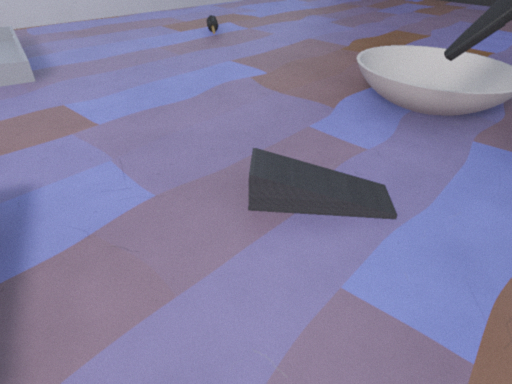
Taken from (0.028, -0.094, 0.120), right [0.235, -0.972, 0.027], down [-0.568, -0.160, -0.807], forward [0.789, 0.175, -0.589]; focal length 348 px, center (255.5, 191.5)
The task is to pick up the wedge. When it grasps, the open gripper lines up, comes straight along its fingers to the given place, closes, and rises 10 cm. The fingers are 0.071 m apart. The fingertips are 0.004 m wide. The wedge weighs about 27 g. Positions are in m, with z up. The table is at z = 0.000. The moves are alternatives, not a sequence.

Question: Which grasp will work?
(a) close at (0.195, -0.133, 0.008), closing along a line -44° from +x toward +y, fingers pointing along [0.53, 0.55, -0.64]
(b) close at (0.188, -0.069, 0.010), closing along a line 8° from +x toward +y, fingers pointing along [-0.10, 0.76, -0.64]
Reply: (b)
